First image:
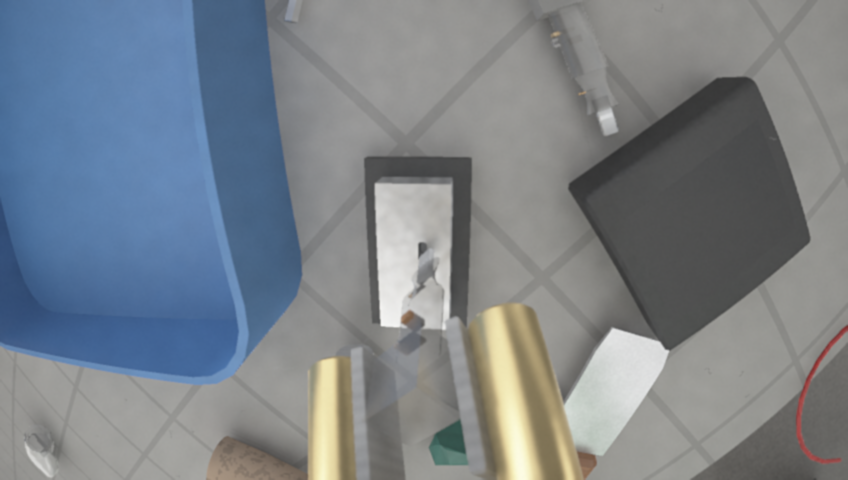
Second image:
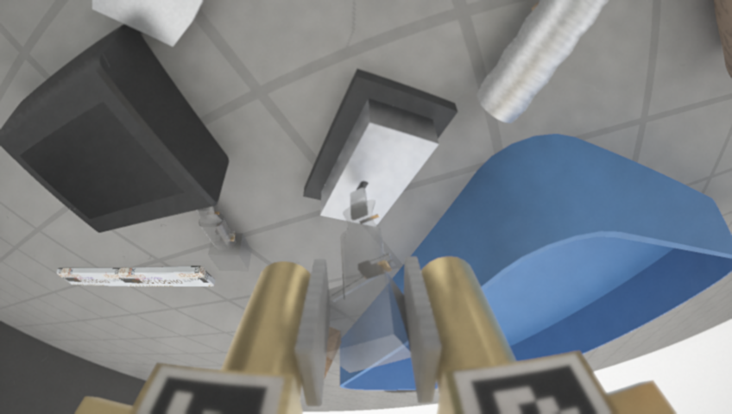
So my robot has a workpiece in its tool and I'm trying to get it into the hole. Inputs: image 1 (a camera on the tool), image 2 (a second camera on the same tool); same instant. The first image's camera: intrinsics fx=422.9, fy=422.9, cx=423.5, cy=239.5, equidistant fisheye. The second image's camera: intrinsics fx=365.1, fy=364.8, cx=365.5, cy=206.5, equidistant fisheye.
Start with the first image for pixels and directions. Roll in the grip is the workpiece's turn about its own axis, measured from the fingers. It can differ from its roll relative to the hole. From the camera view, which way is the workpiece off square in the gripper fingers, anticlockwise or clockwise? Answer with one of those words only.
anticlockwise
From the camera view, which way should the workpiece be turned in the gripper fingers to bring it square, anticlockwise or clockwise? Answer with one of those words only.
clockwise
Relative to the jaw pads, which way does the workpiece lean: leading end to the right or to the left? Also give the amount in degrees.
right, 2.2 deg
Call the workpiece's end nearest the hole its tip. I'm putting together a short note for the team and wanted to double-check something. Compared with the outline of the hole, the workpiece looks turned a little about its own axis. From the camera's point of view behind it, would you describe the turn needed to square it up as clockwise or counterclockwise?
Counterclockwise
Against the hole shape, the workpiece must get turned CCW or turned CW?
CCW
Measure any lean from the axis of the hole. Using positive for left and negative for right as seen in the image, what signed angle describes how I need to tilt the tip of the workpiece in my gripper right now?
-6.4°
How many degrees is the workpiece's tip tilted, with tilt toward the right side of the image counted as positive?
-6.4°
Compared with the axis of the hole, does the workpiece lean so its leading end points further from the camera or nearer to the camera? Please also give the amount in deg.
nearer, 11.6 deg
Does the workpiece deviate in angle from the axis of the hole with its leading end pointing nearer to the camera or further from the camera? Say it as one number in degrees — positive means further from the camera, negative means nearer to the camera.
-11.6
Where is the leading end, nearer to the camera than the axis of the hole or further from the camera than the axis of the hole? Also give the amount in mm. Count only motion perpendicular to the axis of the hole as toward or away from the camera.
nearer, 0.4 mm
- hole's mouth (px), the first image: (422, 251)
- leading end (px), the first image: (426, 254)
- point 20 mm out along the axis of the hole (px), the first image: (411, 287)
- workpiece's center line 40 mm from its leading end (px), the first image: (415, 392)
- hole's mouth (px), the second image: (362, 186)
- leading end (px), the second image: (357, 192)
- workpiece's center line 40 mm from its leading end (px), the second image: (367, 329)
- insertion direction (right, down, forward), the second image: [-0.03, -0.81, 0.59]
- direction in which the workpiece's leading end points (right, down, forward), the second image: [-0.06, -0.65, 0.76]
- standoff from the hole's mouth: 2.1 mm
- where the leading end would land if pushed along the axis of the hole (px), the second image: (357, 185)
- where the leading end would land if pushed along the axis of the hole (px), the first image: (427, 251)
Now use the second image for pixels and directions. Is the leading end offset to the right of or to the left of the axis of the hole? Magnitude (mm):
left, 1.1 mm
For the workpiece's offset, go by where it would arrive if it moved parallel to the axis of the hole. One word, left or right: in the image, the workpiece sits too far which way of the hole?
left
